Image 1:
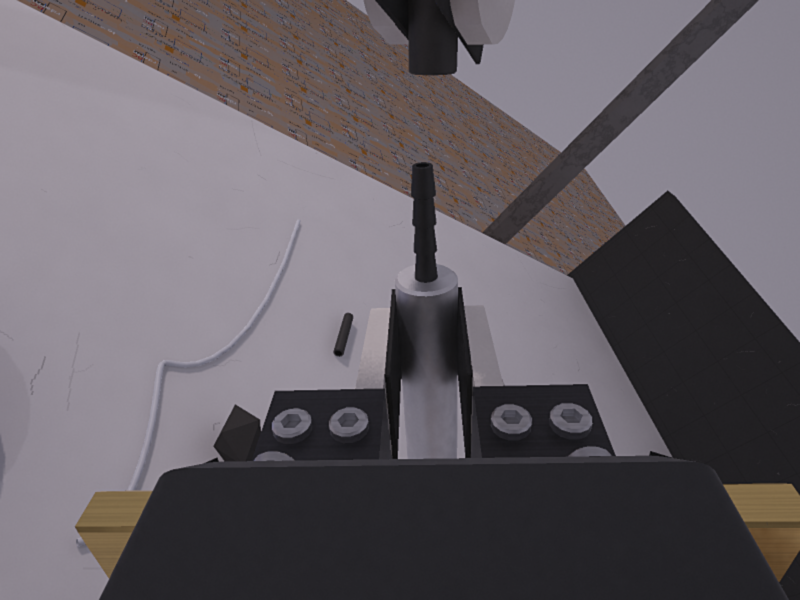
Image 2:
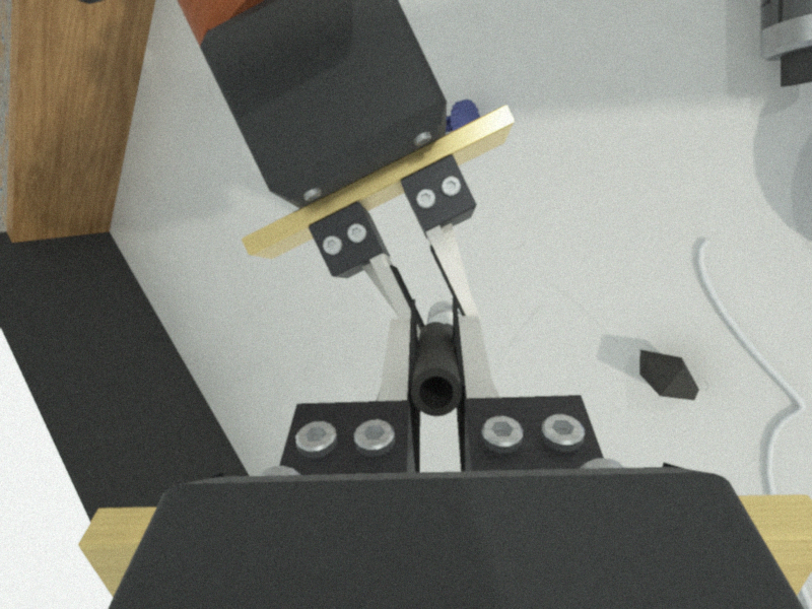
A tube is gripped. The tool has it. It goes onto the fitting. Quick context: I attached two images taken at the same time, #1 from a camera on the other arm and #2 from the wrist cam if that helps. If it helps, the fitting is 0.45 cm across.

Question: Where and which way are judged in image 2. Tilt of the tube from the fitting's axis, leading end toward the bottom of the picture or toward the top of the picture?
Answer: Up

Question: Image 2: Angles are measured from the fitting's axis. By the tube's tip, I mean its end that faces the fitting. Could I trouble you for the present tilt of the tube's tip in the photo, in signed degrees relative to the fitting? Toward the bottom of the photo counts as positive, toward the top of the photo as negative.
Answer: -5°
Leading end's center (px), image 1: (432, 73)
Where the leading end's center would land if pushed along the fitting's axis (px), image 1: (434, 170)
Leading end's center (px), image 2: (435, 337)
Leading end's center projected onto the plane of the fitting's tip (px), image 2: (435, 331)
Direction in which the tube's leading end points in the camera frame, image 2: [0.05, -0.15, 0.99]
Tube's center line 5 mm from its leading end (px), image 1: (433, 36)
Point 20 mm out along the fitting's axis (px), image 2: (450, 349)
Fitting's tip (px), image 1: (422, 165)
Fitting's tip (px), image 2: (448, 339)
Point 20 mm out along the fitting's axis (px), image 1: (418, 35)

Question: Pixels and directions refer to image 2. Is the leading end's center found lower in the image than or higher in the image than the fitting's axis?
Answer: Higher

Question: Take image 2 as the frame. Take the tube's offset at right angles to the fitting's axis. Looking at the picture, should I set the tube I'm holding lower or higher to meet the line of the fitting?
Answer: lower
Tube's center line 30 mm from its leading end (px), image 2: (436, 374)

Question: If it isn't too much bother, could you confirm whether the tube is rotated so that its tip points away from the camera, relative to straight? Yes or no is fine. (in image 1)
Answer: No

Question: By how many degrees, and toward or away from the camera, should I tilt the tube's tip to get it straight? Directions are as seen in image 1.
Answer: 5 degrees, away from the camera.
